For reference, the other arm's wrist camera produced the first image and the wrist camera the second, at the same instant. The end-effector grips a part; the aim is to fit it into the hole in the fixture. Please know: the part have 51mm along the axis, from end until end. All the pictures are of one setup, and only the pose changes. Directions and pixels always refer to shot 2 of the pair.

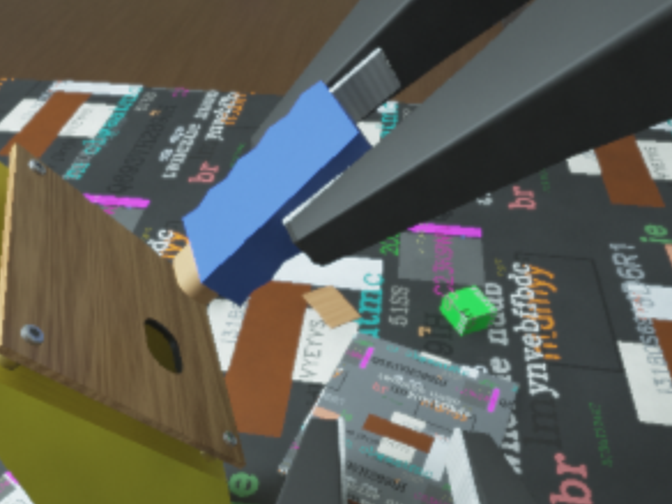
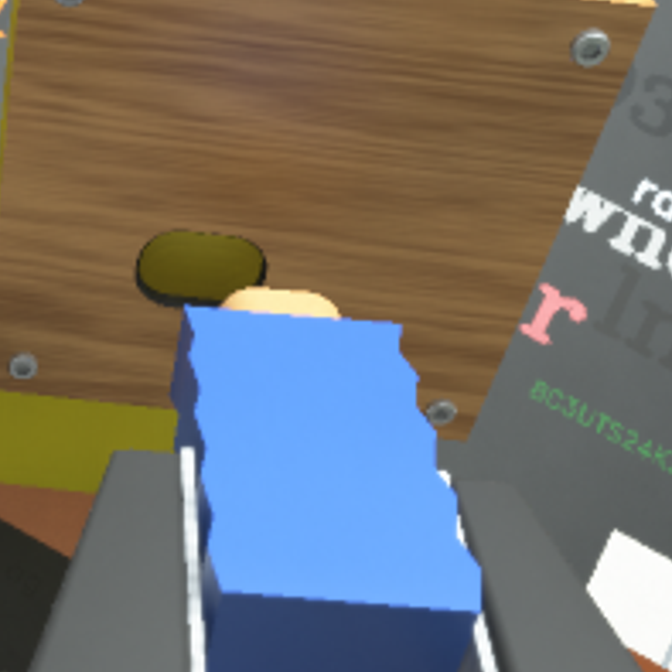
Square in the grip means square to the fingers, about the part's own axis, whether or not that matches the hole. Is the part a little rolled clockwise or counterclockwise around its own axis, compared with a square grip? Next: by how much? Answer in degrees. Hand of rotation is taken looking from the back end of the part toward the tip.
0 deg
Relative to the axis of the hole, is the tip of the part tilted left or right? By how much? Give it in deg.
2 deg left
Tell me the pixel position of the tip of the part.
[275, 325]
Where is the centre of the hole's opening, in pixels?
[200, 272]
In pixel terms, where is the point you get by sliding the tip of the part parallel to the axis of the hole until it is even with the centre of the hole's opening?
[265, 251]
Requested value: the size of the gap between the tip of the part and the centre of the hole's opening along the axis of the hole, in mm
15

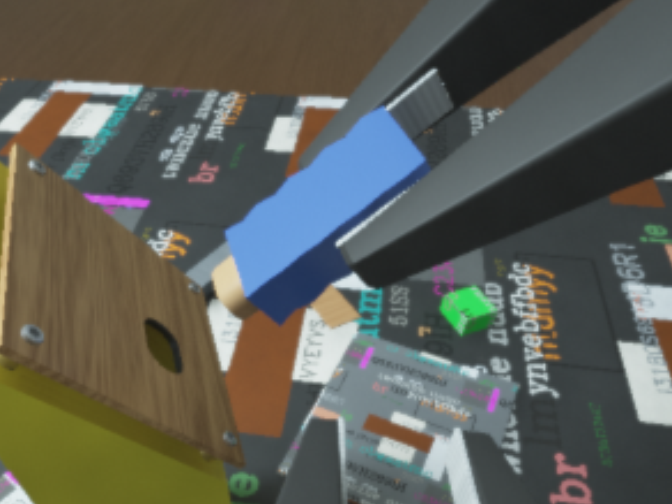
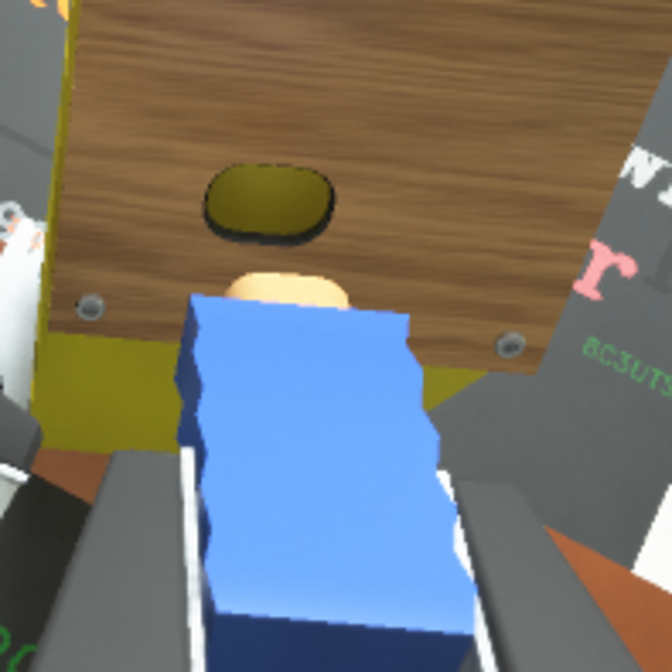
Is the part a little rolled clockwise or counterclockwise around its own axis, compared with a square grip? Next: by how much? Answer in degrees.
0 deg
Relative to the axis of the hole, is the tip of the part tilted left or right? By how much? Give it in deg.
0 deg
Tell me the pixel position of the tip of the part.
[282, 308]
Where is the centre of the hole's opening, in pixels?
[268, 205]
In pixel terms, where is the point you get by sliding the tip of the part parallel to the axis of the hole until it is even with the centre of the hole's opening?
[268, 205]
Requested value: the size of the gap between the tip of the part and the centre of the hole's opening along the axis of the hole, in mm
21

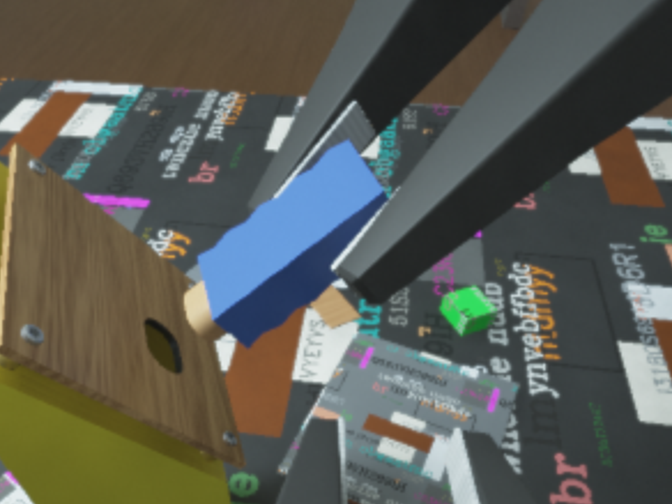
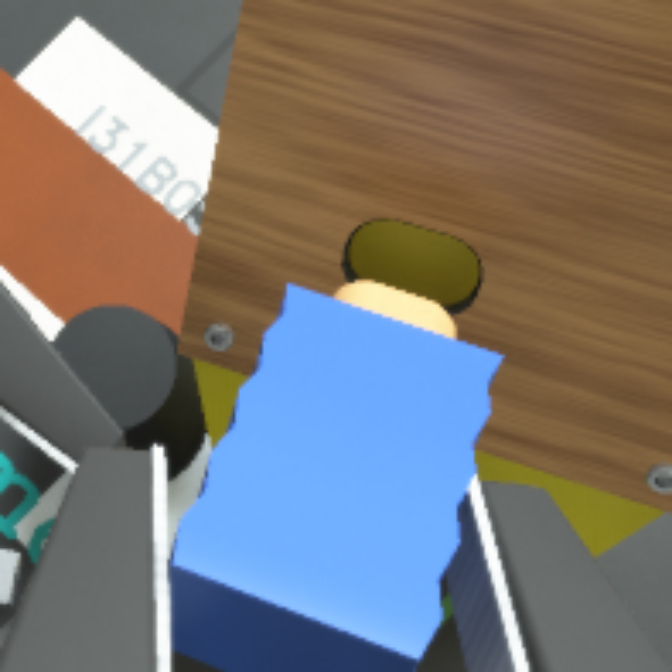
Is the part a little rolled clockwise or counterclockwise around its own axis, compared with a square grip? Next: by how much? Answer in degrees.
2 deg clockwise
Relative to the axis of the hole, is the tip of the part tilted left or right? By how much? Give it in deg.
1 deg left
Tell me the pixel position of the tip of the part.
[390, 323]
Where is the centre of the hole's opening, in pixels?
[410, 269]
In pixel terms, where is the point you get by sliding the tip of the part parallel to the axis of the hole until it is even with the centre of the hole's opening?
[410, 270]
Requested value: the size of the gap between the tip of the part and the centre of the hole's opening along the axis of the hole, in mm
12

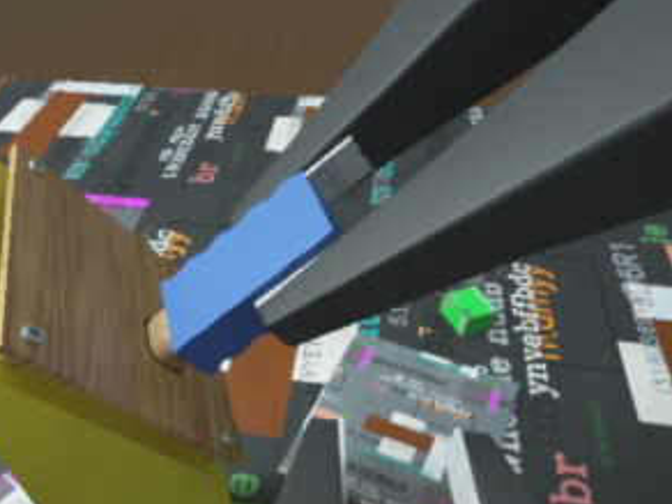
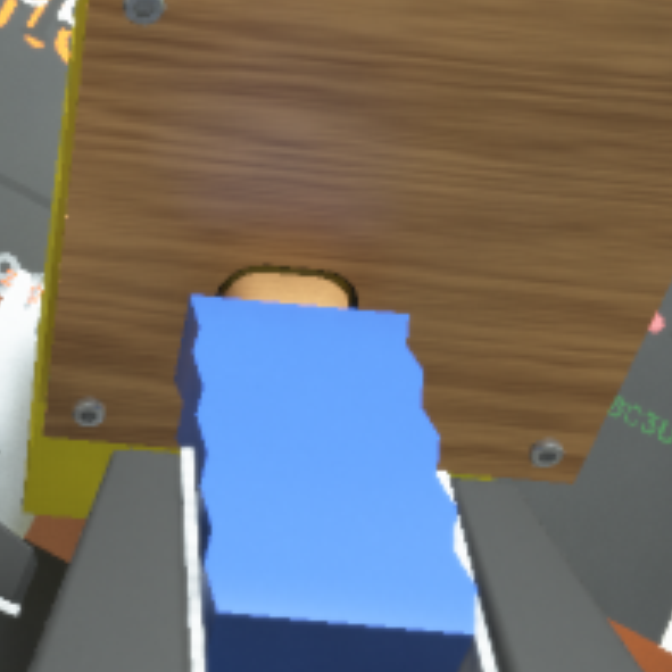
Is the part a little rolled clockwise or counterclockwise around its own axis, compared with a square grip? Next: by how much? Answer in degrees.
0 deg
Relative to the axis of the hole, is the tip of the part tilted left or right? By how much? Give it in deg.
0 deg
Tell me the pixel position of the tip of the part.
[282, 308]
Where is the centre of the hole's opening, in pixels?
[284, 309]
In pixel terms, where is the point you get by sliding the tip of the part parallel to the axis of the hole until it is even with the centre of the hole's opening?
[282, 307]
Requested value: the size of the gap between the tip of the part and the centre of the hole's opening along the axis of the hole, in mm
0

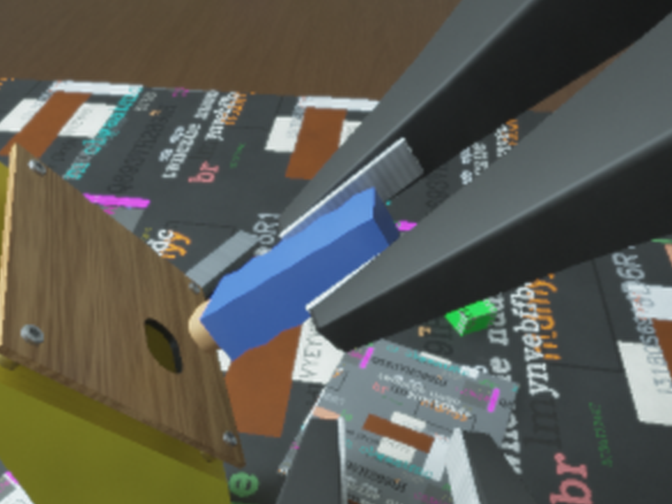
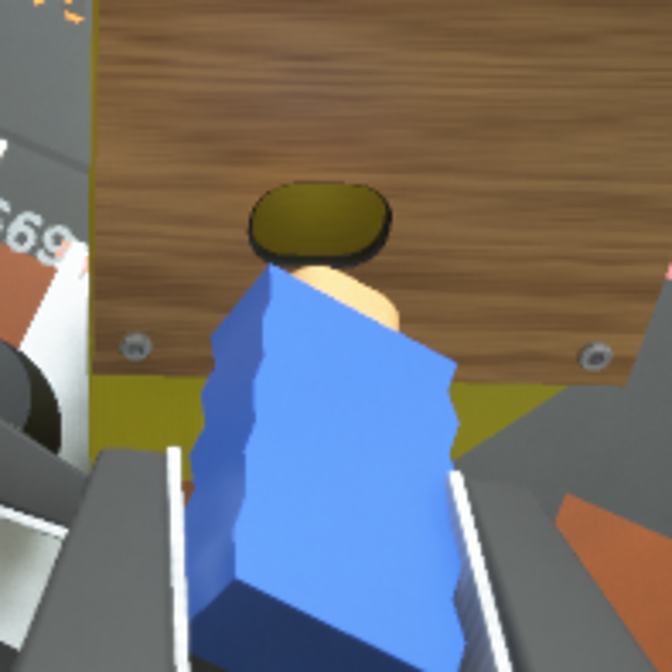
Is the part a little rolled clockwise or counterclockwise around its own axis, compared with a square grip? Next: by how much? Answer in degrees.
22 deg clockwise
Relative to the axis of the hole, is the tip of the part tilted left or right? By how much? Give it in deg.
9 deg right
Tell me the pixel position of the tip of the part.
[334, 310]
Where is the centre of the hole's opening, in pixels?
[319, 226]
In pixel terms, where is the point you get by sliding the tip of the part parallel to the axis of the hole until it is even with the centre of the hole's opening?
[325, 262]
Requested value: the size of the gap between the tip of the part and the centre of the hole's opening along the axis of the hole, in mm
9

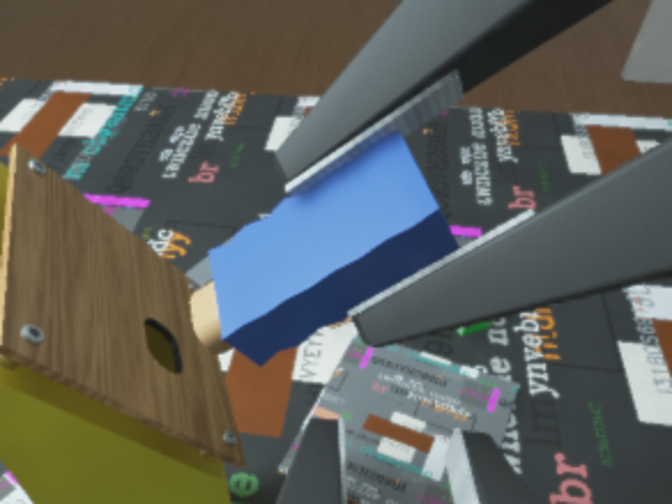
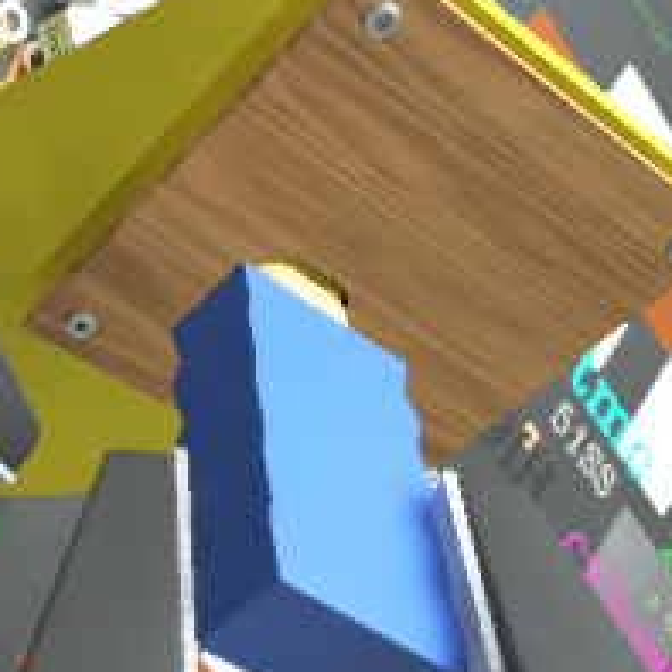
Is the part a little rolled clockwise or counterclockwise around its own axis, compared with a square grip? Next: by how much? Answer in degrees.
31 deg clockwise
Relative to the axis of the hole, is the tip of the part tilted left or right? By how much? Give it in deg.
5 deg right
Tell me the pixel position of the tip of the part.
[282, 308]
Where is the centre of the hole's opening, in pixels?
[288, 301]
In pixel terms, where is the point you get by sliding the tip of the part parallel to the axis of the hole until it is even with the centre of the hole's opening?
[255, 211]
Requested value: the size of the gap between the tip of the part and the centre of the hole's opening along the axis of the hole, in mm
19
